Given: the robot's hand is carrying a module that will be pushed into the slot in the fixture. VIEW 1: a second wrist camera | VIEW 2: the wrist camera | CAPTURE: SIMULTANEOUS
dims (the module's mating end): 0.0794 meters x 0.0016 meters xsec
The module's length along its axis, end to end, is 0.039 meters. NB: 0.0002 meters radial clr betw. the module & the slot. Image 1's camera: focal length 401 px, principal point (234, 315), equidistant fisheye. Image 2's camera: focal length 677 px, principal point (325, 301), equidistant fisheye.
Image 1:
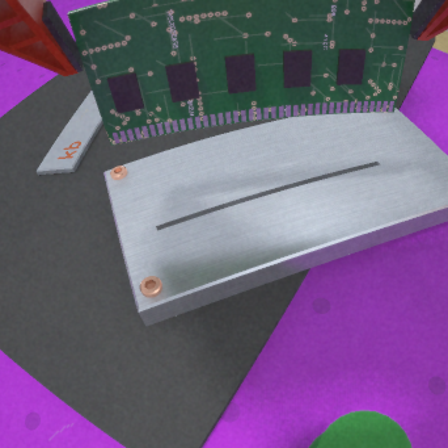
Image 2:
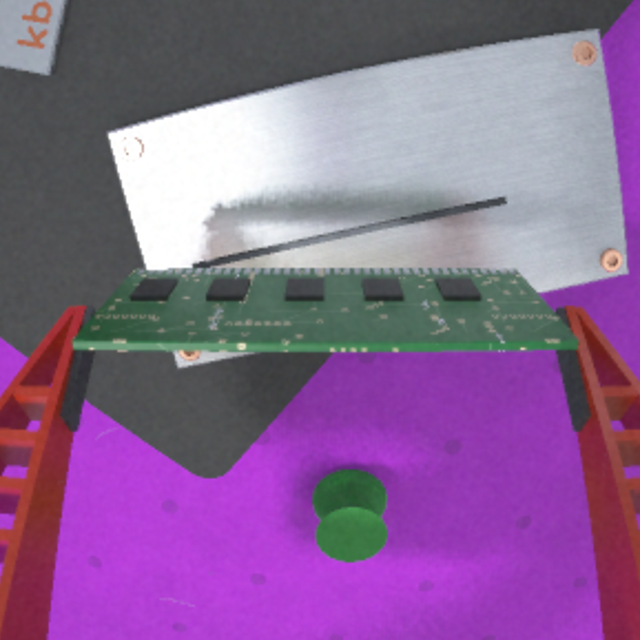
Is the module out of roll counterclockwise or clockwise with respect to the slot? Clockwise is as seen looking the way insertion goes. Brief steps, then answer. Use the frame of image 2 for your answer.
Across its leading end, its midline runs from (143, 272) to (507, 272)
Matched to the slot, that would run from (151, 309) to (506, 233)
So it's rolled about 13° clockwise
=> Clockwise
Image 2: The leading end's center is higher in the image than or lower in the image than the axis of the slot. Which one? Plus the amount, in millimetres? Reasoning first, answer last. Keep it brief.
Leading end at (325, 271), slot at (348, 232)
Gap along the axis ≈ 28.5 mm
Pushed straight in, it lands at (325, 237)
Its miss has a component of 4.6 px down in the image
Scale that way ≈ 3.98 px/mm
Offset = 4.6 / 3.98 = 1.2 mm
=> Lower, 1.2 mm
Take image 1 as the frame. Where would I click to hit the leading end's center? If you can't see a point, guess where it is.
(257, 119)
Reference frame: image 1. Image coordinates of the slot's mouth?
(276, 190)
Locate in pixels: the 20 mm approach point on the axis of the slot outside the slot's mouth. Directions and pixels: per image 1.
(276, 139)
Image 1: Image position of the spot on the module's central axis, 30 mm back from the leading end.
(252, 15)
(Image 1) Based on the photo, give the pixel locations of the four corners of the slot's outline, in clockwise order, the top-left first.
(160, 224), (374, 162), (377, 165), (161, 229)
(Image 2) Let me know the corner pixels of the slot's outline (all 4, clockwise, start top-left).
(196, 262), (500, 197), (501, 205), (198, 270)
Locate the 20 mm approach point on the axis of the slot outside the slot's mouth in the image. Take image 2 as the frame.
(351, 254)
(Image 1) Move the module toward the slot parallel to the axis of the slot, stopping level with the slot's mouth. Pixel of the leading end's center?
(260, 194)
